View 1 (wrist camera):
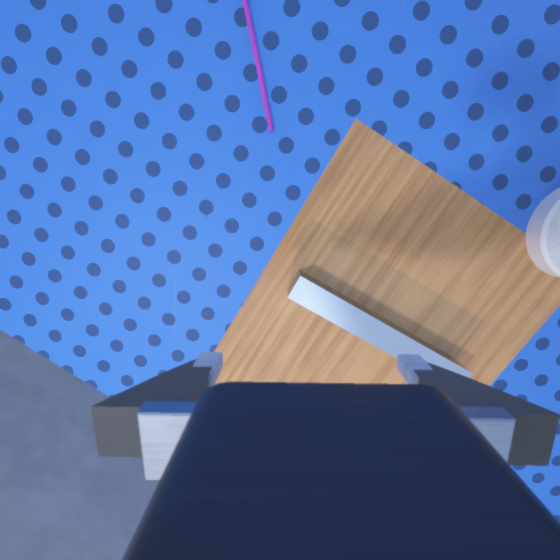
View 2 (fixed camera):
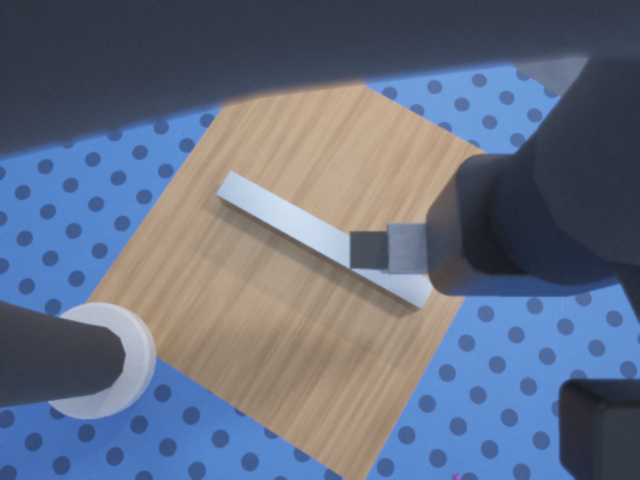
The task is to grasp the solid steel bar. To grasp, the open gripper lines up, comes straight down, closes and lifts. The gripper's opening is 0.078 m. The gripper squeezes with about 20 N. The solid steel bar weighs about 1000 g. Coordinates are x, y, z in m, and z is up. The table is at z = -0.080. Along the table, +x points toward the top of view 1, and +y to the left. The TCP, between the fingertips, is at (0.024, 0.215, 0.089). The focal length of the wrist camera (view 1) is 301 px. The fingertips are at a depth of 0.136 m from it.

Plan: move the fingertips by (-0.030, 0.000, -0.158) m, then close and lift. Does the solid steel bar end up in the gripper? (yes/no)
no
